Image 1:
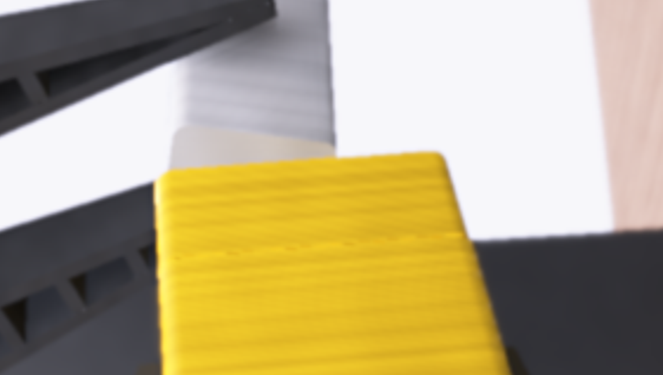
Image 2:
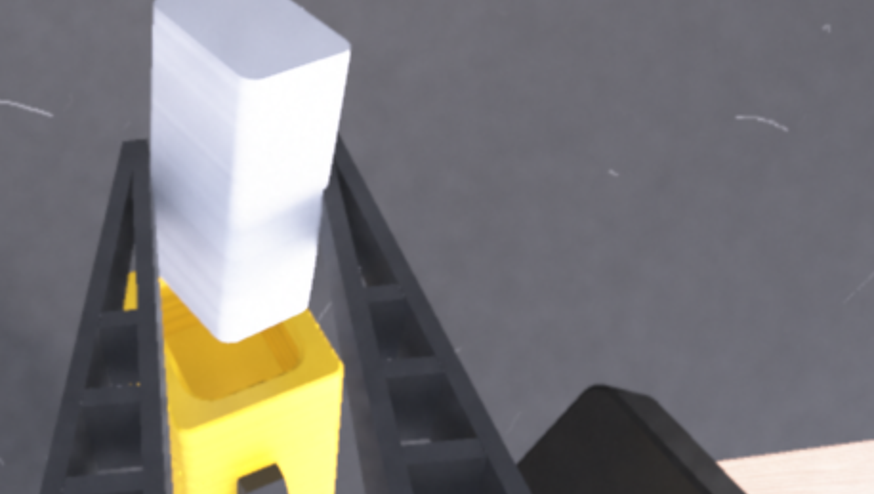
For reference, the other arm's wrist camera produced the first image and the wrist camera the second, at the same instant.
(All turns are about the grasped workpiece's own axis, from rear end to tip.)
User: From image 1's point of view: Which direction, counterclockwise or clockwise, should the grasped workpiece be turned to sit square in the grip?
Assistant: counterclockwise
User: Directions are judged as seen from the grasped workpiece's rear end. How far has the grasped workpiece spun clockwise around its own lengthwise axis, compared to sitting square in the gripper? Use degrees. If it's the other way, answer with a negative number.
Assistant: -30.3
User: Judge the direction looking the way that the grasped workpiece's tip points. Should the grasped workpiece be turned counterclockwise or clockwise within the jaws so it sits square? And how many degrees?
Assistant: clockwise, 30.3°
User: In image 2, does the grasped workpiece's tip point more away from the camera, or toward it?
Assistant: away
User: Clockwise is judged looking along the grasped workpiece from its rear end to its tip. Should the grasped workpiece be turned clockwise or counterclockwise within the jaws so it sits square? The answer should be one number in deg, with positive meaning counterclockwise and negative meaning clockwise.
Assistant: -30.3
